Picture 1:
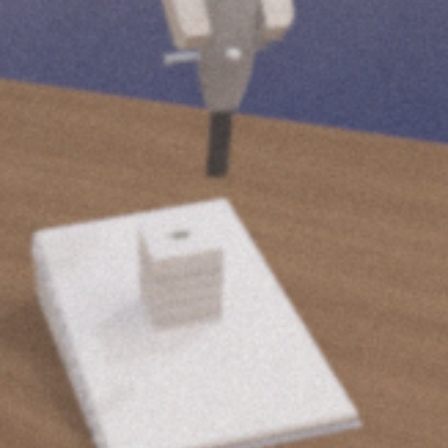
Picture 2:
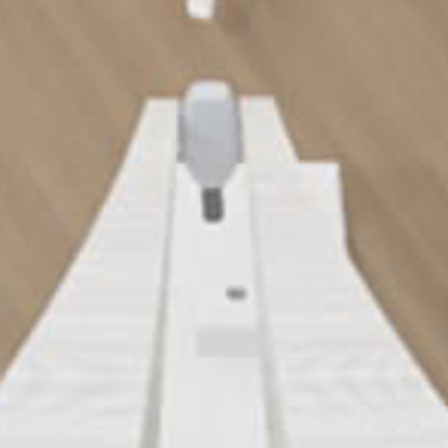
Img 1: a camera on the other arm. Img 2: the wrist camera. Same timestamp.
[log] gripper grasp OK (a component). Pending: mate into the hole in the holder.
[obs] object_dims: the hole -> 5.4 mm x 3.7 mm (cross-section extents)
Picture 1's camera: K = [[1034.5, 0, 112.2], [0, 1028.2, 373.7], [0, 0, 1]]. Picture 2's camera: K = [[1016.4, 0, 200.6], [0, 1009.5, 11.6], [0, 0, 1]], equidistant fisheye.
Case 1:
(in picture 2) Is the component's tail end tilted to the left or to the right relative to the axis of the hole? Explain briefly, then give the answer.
Tip at [212, 217]
30 mm back along its center line: [210, 141]
If it were straight, that would be at [219, 141]
The difference has a component of 8.3 px to the left
At about 5.46 px/mm, that's 8.3 / 5.46 = 1.5 mm
Its tail end leans asin(1.5 / 30) = 3° that way, so its tip points to the right
Answer: Left
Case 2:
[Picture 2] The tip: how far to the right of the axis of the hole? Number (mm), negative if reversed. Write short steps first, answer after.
Tip at [212, 217], hole at [237, 293]
Gap along the axis ≈ 20.2 mm
Pushed straight in, it lands at [209, 258]
Its miss has a component of 31.5 px to the left
Scale that way ≈ 4.49 px/mm
Offset = 31.5 / 4.49 = 7.0 mm
Answer: -7.0
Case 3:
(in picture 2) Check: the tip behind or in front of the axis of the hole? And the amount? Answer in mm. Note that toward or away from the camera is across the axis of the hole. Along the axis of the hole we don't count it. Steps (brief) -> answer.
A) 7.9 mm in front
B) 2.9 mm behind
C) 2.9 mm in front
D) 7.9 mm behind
Picture 2: tip at [212, 217], hole at [237, 293]
Picture 1: tip at [217, 174], hole at [179, 235]
Let g be the gap along the axis, d the offset away from picture 2's camera, and s the offset to the right in picture 2
s ≈ -7.0 mm
In picture 2 it looks 15.1 mm out along the axis: 0.4 g + 0.92 d + 0.04 s = 15.1
In picture 1 it looks 13.0 mm out along the axis: 0.83 g - 0.55 d - 0.09 s = 13.0
Solving: g = 20.2 mm, d = 7.9 mm
Answer: D
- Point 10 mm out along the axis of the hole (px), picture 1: [179, 198]
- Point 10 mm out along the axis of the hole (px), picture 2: [239, 274]
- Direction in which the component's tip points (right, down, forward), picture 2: [0.02, 0.63, 0.77]
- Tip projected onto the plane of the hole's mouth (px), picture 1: [215, 250]
